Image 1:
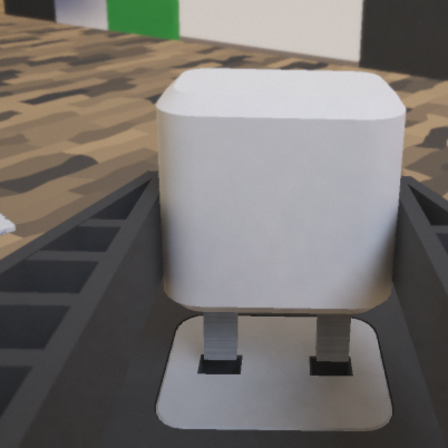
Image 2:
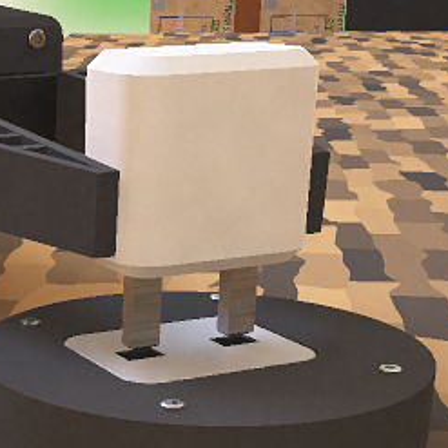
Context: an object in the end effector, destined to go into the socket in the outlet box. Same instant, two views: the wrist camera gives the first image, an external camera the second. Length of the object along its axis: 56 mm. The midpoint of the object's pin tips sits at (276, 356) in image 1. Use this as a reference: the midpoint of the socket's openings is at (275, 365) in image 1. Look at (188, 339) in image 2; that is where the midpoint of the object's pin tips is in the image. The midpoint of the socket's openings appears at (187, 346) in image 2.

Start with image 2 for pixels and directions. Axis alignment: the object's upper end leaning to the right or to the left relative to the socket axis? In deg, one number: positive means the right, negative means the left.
0

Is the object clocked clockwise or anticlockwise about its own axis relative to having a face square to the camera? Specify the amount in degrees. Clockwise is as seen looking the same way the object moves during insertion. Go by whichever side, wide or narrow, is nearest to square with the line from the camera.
32° anticlockwise

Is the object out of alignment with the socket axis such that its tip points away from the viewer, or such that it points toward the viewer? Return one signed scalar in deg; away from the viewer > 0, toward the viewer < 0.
0
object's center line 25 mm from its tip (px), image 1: (278, 243)
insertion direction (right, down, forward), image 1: [-0.03, 0.95, 0.31]
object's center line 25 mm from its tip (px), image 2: (194, 215)
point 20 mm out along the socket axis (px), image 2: (192, 249)
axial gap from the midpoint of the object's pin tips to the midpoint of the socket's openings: 1.8 mm
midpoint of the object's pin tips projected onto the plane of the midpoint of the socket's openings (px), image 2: (188, 347)
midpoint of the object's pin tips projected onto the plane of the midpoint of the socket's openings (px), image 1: (276, 363)
